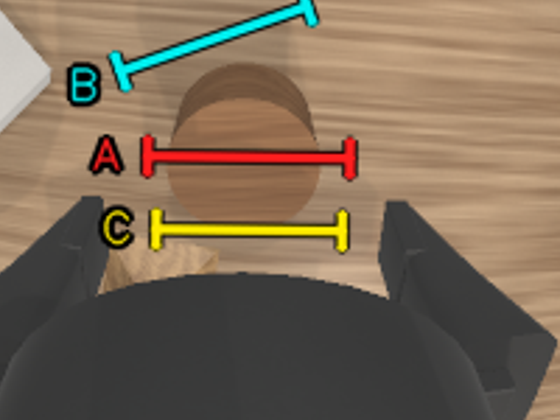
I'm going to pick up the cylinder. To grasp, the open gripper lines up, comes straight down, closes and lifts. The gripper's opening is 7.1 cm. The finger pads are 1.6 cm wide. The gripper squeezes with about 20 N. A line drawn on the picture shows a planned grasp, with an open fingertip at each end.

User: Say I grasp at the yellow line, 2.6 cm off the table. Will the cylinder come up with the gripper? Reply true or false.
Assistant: false
